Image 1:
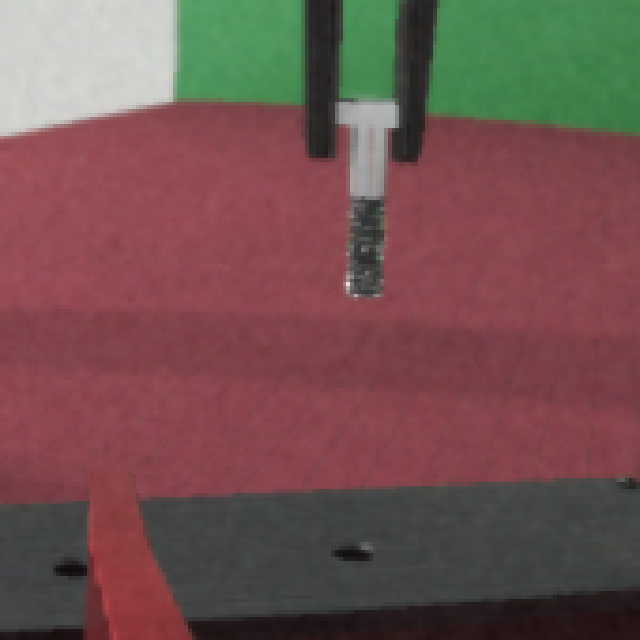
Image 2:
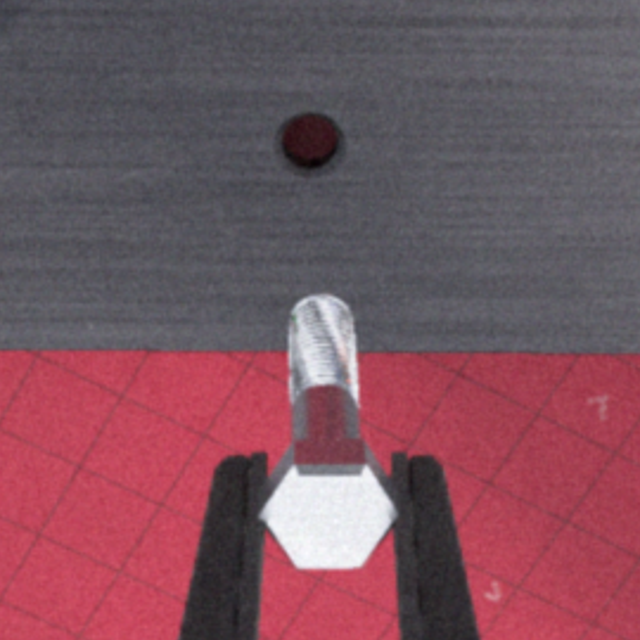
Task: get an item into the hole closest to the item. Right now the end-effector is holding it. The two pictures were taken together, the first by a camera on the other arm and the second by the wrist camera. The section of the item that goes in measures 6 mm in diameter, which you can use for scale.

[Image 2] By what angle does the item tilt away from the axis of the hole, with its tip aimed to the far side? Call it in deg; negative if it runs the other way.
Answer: -0.8
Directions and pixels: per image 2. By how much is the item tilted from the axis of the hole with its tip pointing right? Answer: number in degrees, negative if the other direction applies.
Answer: -0.8
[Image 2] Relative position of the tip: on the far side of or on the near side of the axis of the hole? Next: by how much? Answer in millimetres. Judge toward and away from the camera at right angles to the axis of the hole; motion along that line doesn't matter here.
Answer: 0 mm
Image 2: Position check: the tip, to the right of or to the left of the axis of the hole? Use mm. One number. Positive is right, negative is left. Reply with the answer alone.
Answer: 1
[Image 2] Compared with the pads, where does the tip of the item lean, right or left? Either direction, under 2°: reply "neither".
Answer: neither
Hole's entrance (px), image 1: [352, 550]
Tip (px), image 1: [364, 295]
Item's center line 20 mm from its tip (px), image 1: [368, 170]
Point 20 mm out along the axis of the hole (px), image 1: [361, 439]
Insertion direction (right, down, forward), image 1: [0.00, 0.93, 0.37]
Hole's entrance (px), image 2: [309, 145]
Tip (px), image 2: [321, 321]
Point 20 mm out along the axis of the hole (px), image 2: [309, 214]
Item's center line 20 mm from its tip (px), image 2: [325, 439]
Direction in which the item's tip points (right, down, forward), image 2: [-0.02, -0.35, 0.94]
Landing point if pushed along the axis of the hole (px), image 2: [318, 145]
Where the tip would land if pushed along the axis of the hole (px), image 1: [346, 551]
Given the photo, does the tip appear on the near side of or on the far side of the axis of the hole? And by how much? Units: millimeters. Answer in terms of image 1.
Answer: 0 mm
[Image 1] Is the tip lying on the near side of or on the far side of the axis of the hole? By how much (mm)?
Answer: 0 mm
